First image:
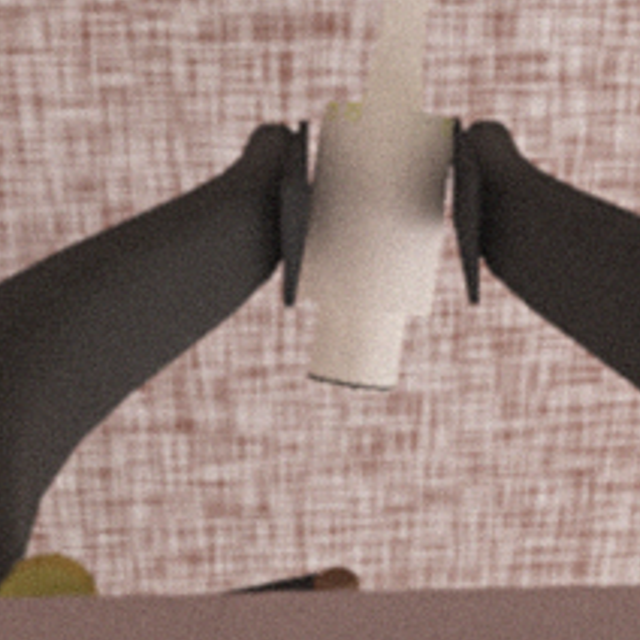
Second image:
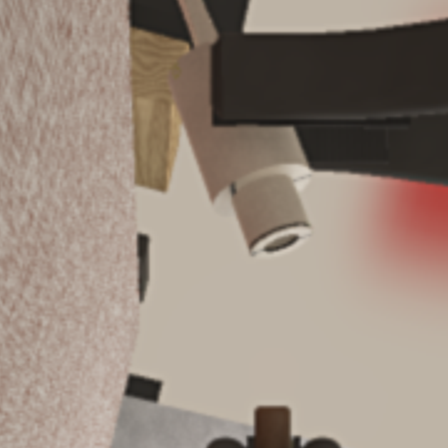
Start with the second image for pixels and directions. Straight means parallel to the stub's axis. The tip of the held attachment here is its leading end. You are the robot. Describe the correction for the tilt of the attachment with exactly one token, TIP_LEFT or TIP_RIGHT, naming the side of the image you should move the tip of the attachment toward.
TIP_LEFT
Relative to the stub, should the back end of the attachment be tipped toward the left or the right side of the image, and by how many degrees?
Toward the right side, 18.7 degrees
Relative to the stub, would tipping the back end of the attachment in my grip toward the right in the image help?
Yes
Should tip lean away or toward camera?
away
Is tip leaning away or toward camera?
toward
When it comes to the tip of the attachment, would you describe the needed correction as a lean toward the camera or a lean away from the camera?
Away
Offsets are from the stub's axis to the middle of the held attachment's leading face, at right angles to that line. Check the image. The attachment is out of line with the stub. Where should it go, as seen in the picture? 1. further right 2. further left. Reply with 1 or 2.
2
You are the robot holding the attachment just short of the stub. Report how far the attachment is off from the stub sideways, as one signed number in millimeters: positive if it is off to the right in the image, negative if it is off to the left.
+2.2 mm
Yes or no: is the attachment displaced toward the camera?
No
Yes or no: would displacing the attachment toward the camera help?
Yes
